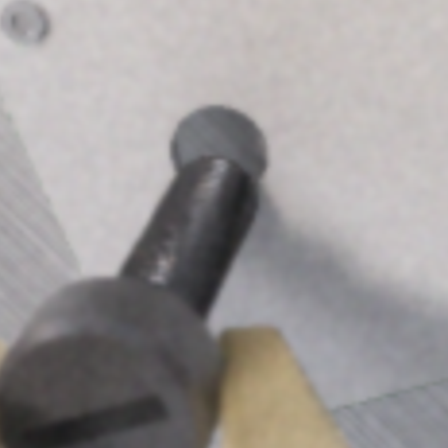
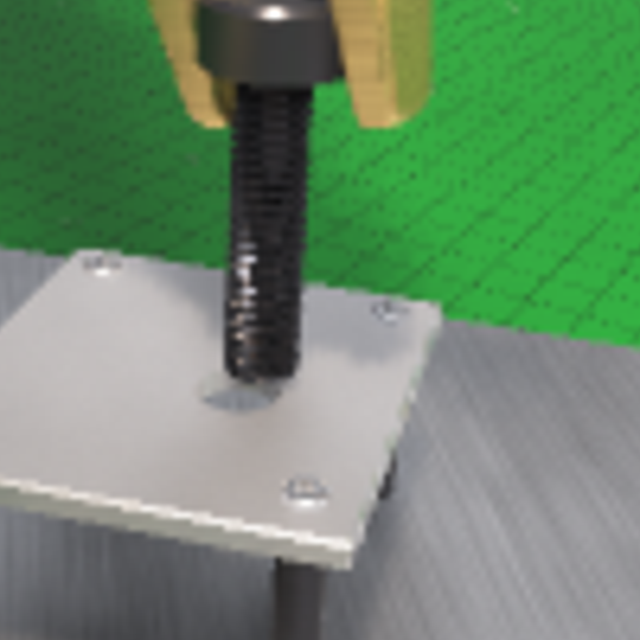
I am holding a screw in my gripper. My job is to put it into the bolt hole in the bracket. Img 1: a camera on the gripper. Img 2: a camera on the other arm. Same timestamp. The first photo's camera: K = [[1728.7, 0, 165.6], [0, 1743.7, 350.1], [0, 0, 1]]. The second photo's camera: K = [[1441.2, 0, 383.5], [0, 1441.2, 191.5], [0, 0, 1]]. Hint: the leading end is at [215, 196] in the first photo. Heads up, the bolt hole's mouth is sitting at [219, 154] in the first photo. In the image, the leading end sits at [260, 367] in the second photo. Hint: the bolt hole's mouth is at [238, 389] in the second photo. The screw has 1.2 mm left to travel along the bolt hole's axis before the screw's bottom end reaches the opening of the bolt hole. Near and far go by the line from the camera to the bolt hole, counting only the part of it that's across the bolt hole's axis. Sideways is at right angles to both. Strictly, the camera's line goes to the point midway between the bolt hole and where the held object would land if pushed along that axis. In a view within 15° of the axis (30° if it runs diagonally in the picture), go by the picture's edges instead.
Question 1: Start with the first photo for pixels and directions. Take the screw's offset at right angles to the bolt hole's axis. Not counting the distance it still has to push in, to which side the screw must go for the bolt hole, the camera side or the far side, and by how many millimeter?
To the camera side, 3.1 mm.
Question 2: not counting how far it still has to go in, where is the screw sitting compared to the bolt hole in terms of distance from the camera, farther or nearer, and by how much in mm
farther, 3.1 mm
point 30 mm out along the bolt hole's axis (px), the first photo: [135, 305]
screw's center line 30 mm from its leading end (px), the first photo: [131, 356]
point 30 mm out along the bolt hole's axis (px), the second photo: [249, 111]
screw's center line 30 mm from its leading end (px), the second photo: [273, 91]
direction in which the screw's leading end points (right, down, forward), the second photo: [-0.07, 0.92, 0.38]
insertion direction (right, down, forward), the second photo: [-0.07, 0.92, 0.38]
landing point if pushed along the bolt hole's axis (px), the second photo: [260, 377]
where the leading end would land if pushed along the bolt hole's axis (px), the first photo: [217, 191]
